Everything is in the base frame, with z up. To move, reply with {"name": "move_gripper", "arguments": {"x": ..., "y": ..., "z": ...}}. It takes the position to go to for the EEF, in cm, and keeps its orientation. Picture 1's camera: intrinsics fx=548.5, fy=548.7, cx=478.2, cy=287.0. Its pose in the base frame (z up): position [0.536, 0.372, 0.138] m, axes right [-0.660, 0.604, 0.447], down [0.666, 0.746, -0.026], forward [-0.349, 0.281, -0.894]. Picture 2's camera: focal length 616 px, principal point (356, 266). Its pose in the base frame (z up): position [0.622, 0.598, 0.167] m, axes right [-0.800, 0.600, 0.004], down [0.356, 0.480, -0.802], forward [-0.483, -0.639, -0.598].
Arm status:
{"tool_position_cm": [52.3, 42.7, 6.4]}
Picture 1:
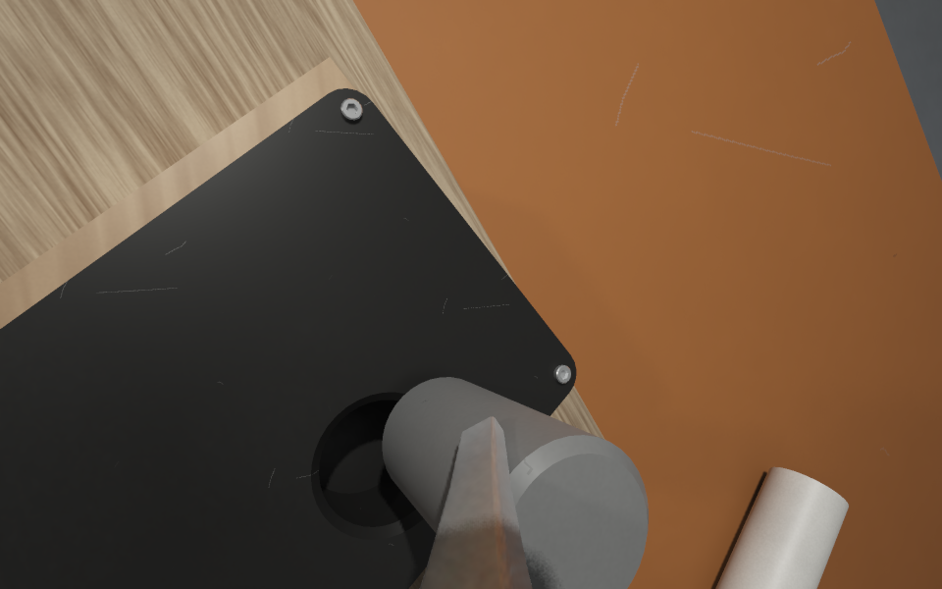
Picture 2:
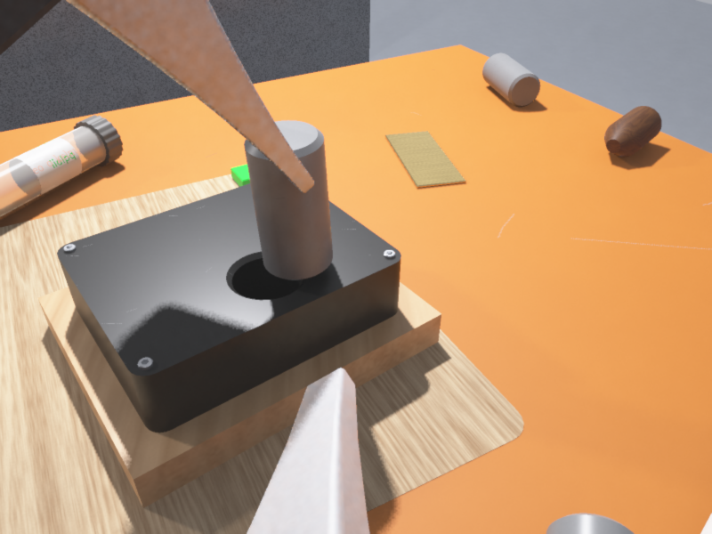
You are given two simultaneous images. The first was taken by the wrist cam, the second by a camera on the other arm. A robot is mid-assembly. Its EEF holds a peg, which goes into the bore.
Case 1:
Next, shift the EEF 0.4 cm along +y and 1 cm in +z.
{"name": "move_gripper", "arguments": {"x": 52.3, "y": 43.1, "z": 7.4}}
